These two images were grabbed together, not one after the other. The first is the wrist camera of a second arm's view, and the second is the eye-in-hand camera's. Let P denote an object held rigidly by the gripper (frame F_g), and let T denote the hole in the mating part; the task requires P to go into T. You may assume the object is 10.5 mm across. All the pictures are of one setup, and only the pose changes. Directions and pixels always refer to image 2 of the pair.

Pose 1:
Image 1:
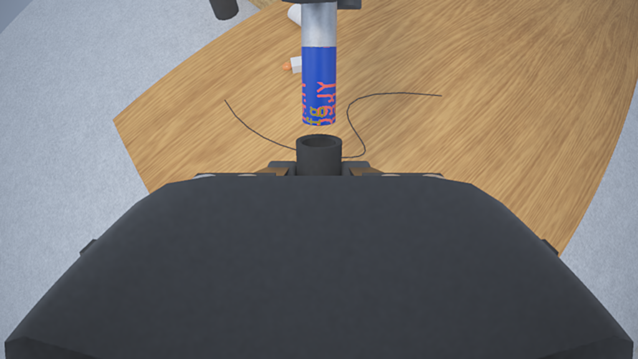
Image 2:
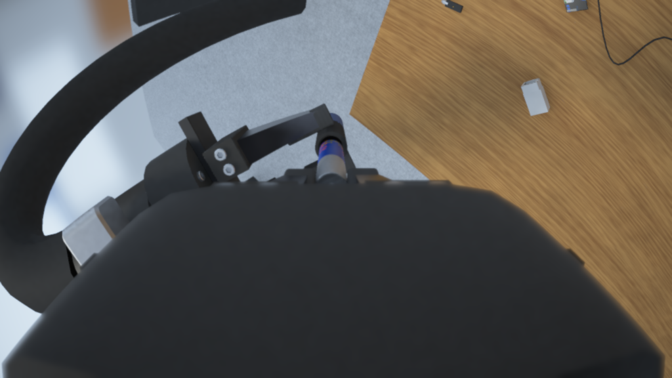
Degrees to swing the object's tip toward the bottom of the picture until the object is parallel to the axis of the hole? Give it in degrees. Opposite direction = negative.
0
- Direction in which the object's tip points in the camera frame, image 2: [-0.02, -0.37, 0.93]

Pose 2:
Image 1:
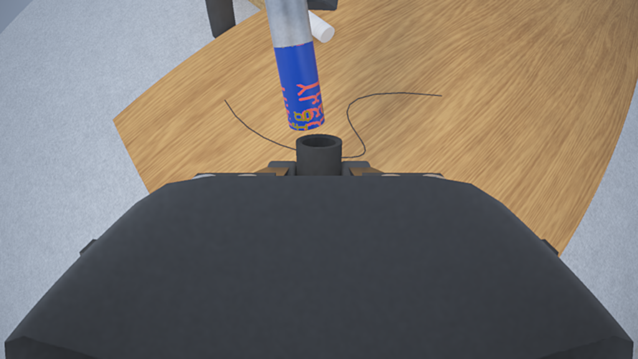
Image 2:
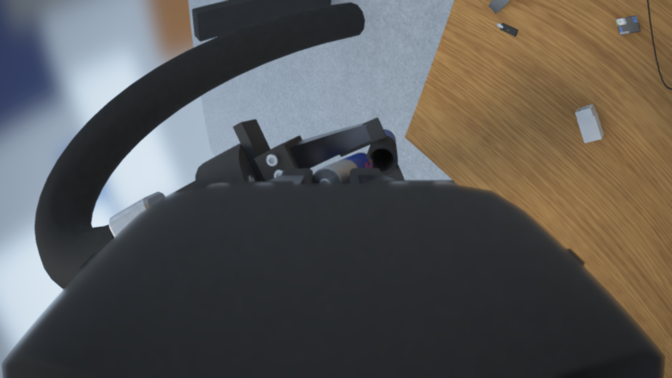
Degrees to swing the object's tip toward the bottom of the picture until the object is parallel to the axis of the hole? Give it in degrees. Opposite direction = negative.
-4
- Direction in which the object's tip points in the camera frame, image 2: [0.33, -0.21, 0.92]

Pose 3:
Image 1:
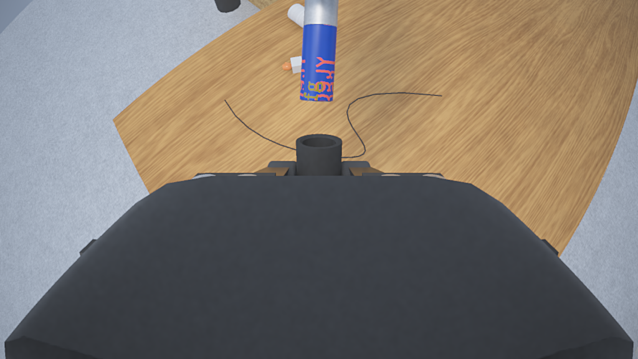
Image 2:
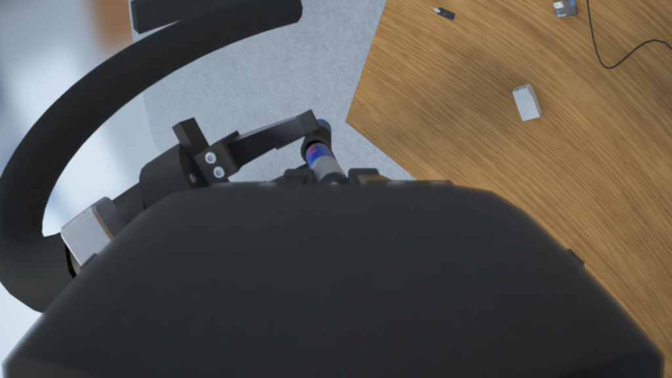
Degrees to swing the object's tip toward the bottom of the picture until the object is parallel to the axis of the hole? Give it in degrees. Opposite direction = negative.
-1
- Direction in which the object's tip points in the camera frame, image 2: [-0.17, -0.33, 0.93]

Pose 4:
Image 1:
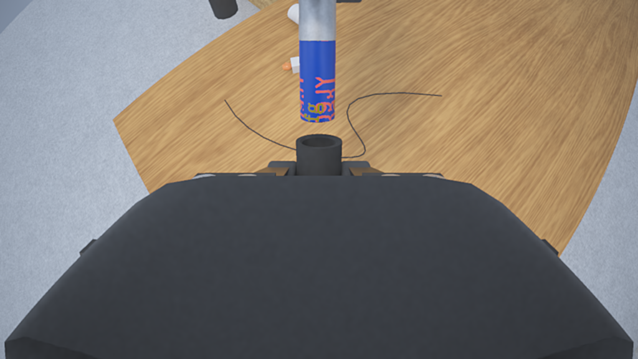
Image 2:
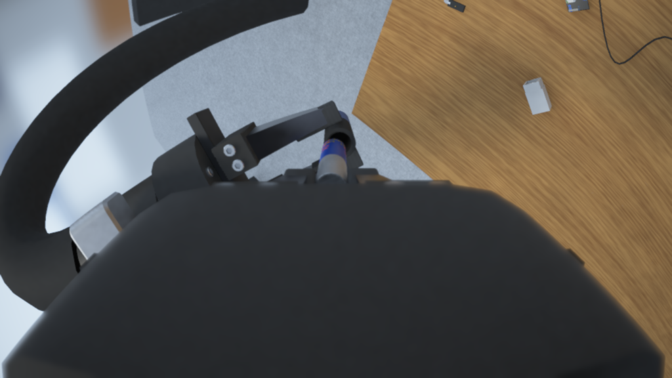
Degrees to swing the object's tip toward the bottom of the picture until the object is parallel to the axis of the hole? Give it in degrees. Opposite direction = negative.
+1
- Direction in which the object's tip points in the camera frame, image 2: [0.01, -0.39, 0.92]
